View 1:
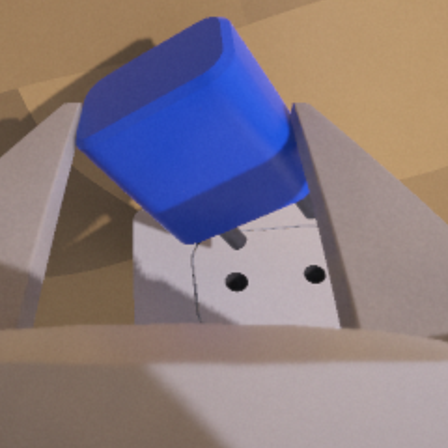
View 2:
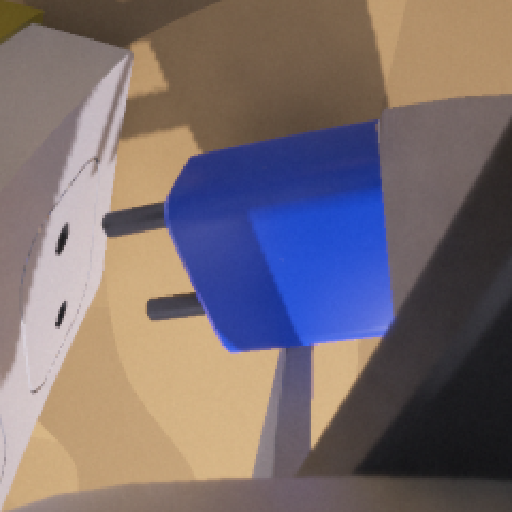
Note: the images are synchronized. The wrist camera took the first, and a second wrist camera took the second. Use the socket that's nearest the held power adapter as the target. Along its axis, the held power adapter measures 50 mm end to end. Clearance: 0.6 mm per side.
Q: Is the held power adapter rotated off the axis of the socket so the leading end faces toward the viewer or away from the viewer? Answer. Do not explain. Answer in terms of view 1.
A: away

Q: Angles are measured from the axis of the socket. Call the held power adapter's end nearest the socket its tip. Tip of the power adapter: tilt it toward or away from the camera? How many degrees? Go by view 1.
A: Toward, 12.1°

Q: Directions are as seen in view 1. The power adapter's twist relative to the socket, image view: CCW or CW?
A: CW

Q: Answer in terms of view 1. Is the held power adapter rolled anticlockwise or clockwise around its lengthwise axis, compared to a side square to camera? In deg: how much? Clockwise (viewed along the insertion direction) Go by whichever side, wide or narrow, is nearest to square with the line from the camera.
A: 23.9° clockwise

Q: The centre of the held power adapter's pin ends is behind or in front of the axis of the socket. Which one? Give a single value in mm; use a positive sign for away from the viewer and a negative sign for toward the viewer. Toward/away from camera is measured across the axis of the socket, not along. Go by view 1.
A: 6.4

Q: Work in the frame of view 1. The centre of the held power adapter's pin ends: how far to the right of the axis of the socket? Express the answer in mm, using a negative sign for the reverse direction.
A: -2.6

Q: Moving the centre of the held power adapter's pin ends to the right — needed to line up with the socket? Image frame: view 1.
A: yes

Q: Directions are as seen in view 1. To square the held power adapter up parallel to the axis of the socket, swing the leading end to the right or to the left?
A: left

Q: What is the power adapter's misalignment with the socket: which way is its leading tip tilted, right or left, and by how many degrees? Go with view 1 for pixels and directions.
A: Right, 31.4 degrees
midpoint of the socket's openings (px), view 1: (276, 278)
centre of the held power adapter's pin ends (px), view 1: (276, 228)
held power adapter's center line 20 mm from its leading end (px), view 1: (233, 177)
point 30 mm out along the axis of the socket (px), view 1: (296, 189)
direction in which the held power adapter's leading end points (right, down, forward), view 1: [0.55, 0.64, 0.54]
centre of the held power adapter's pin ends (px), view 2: (129, 270)
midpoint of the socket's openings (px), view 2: (61, 279)
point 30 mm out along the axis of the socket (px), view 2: (226, 333)
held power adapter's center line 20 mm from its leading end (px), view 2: (232, 253)
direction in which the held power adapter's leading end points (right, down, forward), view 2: [-0.98, 0.14, 0.17]
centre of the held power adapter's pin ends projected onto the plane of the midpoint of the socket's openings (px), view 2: (76, 252)
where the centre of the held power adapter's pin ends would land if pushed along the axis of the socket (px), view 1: (270, 255)
